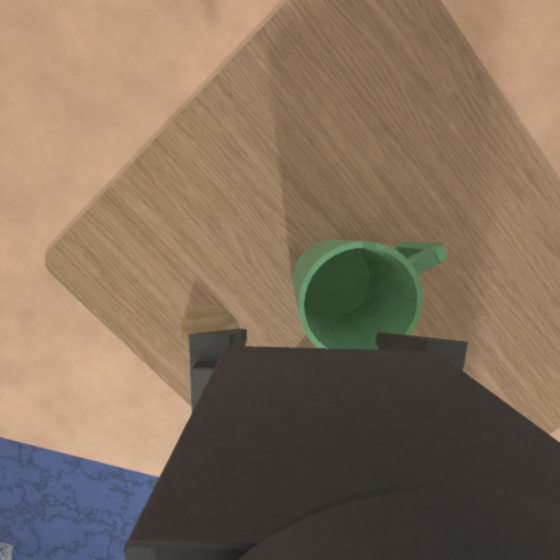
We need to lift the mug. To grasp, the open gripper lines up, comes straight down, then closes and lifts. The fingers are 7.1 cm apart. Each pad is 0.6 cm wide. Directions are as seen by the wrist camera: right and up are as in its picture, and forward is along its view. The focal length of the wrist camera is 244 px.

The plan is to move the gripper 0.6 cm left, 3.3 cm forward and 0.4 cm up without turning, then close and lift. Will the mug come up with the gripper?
Yes

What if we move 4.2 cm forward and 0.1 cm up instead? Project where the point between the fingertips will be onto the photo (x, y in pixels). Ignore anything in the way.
[304, 321]

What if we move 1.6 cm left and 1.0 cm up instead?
[282, 318]

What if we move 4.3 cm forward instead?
[303, 322]

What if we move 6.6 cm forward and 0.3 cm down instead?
[301, 322]

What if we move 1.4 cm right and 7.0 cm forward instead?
[317, 317]

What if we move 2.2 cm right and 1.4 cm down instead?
[350, 362]

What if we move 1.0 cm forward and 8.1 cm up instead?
[309, 195]

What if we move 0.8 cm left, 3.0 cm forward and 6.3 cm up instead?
[294, 233]
